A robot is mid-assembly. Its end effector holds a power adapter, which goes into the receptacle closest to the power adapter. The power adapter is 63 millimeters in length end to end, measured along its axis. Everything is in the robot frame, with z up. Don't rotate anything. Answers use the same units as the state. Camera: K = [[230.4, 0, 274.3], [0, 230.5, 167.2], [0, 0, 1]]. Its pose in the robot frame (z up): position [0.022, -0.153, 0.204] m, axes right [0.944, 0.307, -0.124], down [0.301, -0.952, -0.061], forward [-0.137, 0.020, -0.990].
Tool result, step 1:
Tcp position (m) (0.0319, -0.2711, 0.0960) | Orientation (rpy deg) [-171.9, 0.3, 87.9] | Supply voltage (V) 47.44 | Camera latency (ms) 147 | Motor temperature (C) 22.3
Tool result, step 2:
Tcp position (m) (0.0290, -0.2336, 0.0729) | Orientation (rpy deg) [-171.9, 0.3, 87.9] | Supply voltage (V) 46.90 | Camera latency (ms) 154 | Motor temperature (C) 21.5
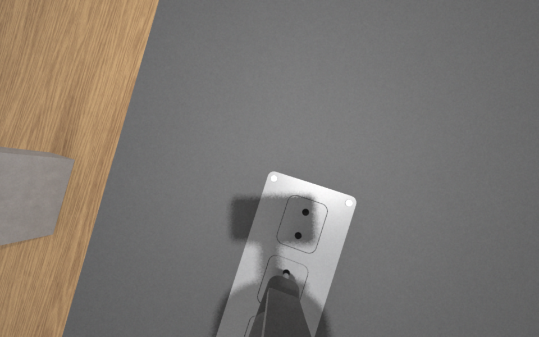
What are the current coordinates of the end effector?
(0.0290, -0.2336, 0.0729)

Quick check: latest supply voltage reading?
46.90 V

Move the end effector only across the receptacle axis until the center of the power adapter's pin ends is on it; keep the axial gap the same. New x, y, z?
(0.0292, -0.2338, 0.0729)
